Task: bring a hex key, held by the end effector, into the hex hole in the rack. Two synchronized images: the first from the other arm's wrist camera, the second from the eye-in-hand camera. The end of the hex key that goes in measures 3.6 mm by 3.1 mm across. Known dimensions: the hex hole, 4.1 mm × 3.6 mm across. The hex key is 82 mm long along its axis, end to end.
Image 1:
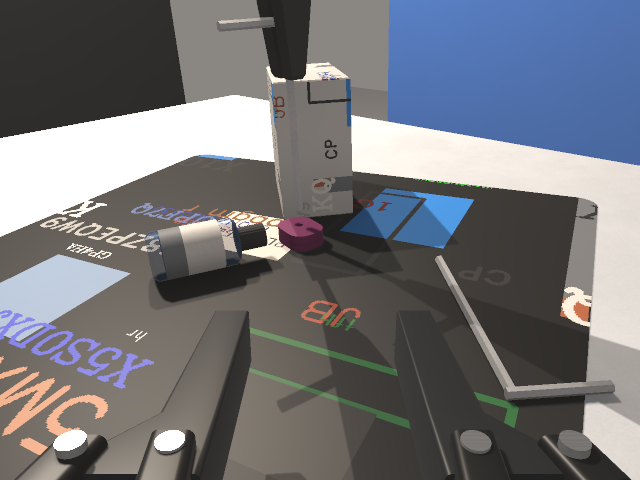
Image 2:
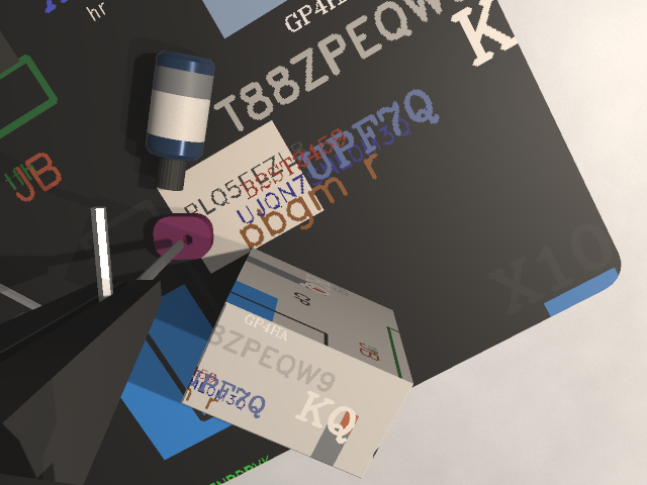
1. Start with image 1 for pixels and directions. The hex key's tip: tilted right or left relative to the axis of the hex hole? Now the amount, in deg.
0°
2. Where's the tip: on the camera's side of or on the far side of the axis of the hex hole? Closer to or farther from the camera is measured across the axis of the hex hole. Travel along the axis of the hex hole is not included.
Camera's side
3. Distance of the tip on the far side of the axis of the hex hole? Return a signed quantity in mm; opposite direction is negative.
-1.0
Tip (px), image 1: (299, 210)
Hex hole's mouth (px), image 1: (299, 224)
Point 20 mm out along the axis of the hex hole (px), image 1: (296, 183)
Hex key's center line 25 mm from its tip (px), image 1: (295, 157)
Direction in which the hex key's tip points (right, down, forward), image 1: [0.05, 0.90, 0.44]
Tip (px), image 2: (179, 244)
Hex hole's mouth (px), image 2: (187, 240)
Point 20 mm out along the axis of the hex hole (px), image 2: (174, 252)
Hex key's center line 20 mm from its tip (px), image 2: (166, 257)
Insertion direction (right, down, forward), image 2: [0.01, -0.24, 0.97]
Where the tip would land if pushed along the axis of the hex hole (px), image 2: (184, 240)
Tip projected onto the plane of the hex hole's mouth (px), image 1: (300, 225)
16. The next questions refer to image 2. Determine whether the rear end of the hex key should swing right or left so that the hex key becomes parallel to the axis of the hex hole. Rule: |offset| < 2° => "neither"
neither
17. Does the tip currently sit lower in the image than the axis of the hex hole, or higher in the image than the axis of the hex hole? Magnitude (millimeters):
0.0 mm
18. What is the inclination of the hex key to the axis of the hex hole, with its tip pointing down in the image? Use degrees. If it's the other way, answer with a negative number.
0
